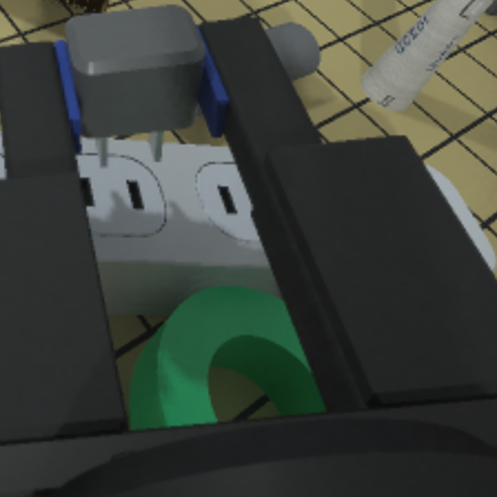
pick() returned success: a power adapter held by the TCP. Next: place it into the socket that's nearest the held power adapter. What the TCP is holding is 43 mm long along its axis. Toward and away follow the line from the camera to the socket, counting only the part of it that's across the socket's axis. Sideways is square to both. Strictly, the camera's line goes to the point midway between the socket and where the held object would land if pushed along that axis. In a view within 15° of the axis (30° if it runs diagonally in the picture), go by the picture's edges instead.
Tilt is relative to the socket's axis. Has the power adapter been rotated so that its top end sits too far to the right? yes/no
no

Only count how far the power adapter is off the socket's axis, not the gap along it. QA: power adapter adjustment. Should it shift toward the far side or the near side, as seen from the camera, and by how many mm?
Near side, 3 mm

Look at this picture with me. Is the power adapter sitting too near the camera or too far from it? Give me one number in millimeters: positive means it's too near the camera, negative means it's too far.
-3 mm
